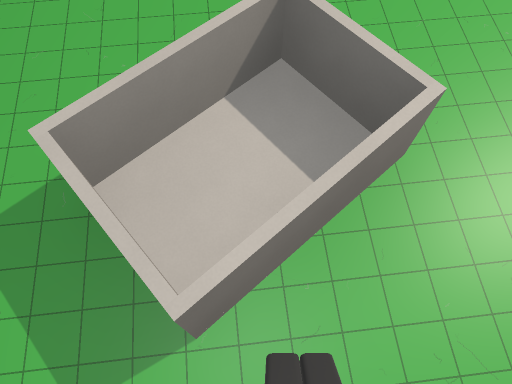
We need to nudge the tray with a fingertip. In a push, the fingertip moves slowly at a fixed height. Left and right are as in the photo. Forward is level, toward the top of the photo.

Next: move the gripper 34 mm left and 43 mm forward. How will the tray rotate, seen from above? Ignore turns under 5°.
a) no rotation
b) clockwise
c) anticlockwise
b
